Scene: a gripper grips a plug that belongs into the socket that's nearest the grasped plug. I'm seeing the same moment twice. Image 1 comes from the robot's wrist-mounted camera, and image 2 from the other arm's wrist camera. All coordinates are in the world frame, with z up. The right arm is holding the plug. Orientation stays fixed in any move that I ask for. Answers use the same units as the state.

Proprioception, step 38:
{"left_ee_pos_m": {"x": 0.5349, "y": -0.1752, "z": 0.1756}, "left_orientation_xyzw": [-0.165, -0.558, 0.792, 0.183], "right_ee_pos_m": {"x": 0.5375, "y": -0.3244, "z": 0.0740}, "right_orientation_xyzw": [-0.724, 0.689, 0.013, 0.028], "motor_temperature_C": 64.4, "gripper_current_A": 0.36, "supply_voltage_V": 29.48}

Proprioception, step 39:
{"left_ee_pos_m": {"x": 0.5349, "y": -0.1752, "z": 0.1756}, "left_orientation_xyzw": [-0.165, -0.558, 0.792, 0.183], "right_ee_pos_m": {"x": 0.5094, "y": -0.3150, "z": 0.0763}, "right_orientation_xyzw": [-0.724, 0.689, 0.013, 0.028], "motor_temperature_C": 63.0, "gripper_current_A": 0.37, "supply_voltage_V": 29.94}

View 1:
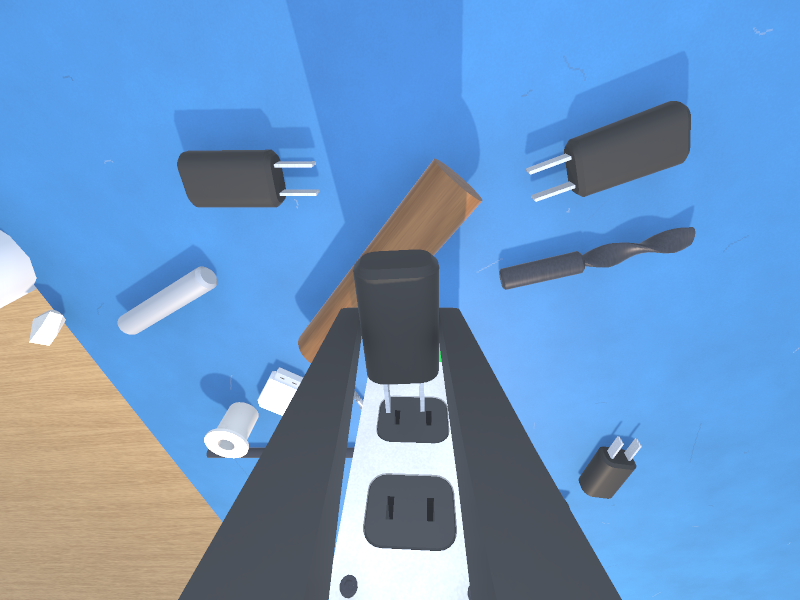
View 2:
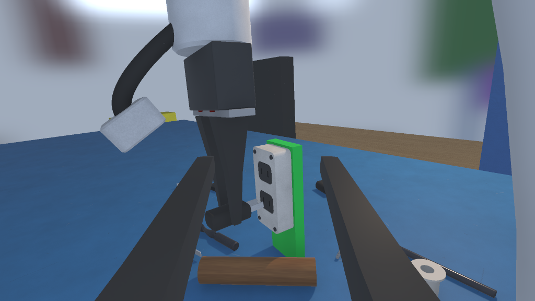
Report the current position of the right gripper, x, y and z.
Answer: {"x": 0.5094, "y": -0.3150, "z": 0.0763}
